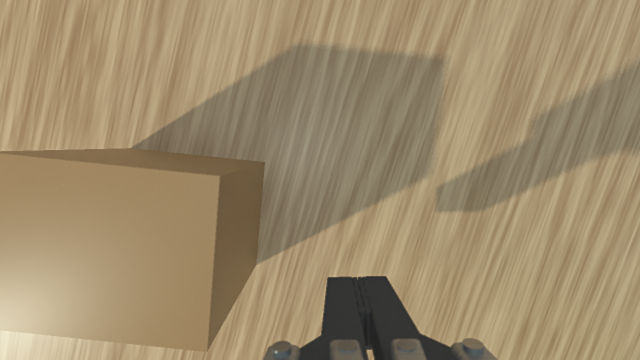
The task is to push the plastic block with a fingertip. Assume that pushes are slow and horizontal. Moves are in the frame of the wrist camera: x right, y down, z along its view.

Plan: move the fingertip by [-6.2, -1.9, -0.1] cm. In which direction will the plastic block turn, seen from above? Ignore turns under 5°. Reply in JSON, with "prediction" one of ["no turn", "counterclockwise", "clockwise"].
{"prediction": "no turn"}
